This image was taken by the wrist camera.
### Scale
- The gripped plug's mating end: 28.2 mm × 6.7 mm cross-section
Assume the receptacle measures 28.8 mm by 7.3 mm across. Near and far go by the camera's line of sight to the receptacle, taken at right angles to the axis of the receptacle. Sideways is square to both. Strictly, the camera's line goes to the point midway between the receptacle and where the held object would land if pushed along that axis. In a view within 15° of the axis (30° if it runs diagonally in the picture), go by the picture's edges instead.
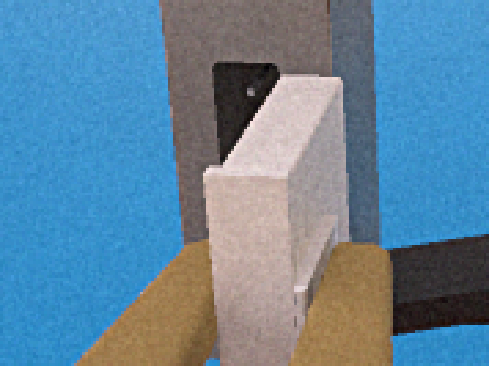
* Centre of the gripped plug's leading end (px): [318, 198]
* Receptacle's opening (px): [254, 187]
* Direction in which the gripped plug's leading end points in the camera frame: [0.05, -0.41, 0.91]
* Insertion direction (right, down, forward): [0.05, -0.41, 0.91]
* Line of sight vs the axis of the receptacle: 27°
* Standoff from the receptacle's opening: 2 mm
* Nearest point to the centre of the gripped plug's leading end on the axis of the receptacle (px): [249, 195]
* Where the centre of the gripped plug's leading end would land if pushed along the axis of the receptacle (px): [321, 190]
